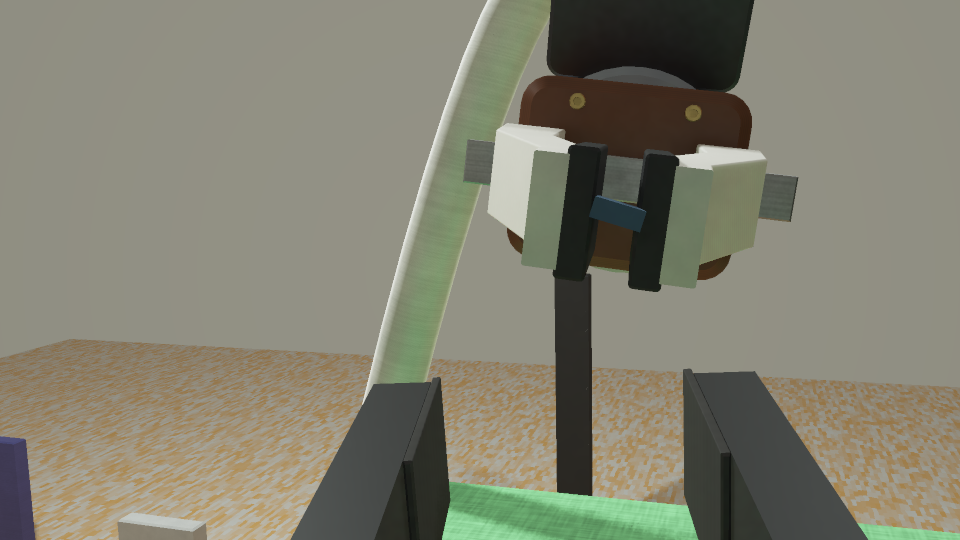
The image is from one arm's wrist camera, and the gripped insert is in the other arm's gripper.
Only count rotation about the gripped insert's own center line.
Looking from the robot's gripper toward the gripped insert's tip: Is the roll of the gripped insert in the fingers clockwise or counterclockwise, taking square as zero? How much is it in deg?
counterclockwise, 10°
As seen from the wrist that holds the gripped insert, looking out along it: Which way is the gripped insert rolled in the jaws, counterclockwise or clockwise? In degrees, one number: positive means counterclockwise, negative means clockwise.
10
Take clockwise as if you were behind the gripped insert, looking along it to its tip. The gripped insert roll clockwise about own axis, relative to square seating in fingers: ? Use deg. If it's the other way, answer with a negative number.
-10
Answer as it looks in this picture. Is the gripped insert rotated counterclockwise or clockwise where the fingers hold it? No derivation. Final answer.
clockwise
